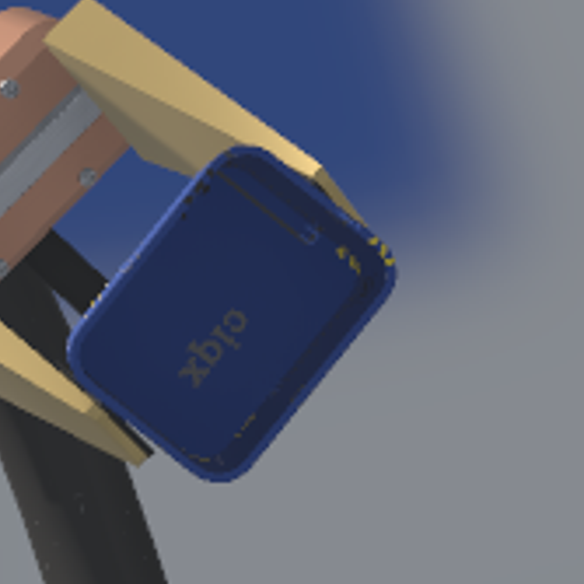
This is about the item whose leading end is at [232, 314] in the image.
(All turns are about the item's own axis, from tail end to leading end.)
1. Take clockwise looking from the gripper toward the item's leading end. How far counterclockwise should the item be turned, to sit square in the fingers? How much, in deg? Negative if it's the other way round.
6
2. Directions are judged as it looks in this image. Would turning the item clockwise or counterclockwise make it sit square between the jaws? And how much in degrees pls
6° clockwise
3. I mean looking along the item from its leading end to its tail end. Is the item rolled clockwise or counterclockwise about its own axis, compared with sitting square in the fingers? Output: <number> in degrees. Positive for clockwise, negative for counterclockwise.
-6
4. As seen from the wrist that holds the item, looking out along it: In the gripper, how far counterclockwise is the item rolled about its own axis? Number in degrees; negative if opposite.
-6
